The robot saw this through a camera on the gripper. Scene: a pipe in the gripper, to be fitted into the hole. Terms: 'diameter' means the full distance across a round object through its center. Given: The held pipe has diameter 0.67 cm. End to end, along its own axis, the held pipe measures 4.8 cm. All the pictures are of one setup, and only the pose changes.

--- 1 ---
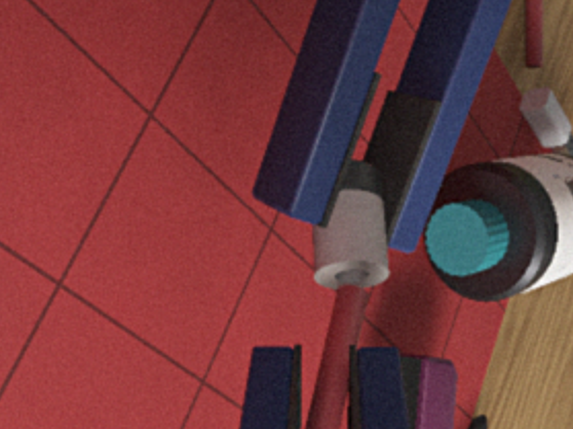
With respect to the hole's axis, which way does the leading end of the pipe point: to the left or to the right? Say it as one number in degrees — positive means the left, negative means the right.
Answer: -15

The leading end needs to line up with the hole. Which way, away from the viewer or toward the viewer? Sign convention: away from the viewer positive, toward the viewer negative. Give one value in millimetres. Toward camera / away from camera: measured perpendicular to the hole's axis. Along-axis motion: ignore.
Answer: 0.0
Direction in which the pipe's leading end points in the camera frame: [0.21, -0.91, 0.35]

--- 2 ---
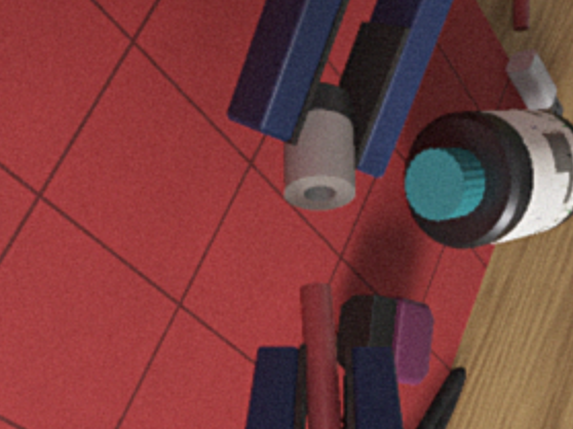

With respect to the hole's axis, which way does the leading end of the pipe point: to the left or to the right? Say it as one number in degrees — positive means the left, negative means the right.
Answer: 2

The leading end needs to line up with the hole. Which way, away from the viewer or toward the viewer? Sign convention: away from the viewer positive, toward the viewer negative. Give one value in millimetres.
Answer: 1.4
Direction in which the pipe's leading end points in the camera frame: [-0.07, -0.94, 0.32]

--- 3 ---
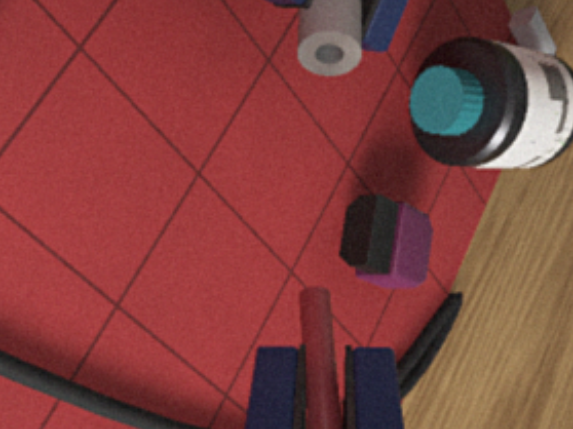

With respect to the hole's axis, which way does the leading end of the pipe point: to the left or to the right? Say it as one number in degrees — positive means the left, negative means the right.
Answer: 5

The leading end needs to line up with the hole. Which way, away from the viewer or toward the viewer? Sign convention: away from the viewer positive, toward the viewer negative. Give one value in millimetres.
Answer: 2.4
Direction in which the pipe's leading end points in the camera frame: [-0.07, -0.88, 0.46]

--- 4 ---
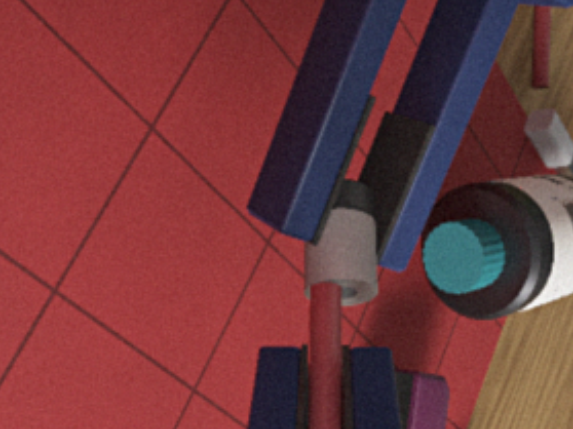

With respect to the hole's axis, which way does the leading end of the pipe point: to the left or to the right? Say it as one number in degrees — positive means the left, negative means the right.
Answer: -1

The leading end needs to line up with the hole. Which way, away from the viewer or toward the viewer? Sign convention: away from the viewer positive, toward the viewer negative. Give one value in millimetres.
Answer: 4.9
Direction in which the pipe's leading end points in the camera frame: [0.01, -0.95, 0.32]

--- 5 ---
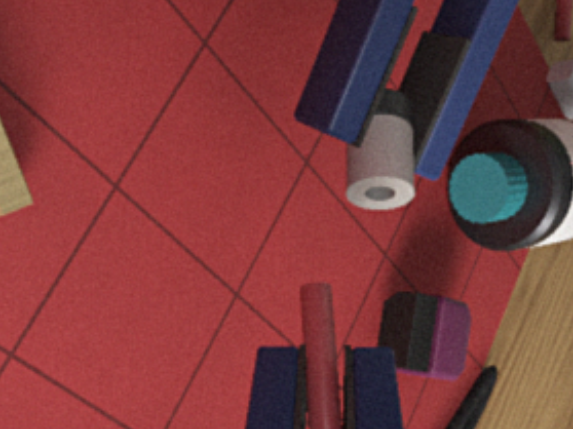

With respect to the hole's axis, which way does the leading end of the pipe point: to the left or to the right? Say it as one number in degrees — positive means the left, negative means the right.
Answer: 5

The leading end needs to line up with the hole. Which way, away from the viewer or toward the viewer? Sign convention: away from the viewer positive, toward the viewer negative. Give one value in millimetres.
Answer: 11.4
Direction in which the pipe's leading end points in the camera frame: [-0.07, -0.95, 0.30]

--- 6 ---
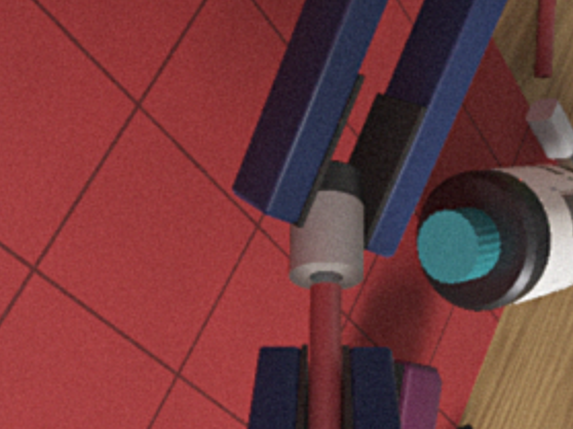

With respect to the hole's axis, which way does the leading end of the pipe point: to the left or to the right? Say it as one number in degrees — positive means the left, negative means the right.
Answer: 0

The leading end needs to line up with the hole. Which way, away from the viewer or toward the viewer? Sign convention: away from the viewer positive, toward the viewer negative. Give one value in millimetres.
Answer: 0.0
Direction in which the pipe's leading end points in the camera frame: [0.01, -0.95, 0.32]
